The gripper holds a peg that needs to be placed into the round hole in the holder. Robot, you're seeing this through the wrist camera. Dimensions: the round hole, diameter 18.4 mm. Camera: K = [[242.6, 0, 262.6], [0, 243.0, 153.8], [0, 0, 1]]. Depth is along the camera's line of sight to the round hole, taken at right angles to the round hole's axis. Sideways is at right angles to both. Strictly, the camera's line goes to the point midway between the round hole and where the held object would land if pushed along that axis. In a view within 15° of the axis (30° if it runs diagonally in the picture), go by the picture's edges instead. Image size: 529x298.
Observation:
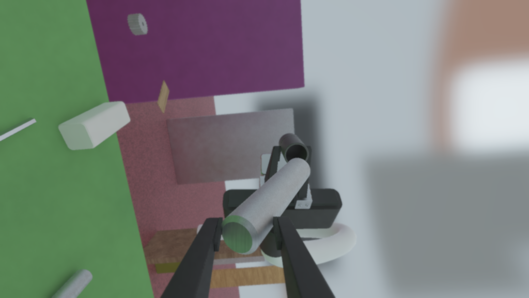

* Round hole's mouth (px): [296, 154]
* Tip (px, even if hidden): [298, 169]
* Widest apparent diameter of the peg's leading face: 19 px
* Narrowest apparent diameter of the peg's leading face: 17 px
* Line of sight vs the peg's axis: 24 degrees
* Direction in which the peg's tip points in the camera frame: [0.41, -0.25, 0.88]
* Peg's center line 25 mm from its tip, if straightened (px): [306, 182]
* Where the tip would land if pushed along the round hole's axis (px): [291, 156]

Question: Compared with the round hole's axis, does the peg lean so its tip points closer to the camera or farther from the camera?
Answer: Farther

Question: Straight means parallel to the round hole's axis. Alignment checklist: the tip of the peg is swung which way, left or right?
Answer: right
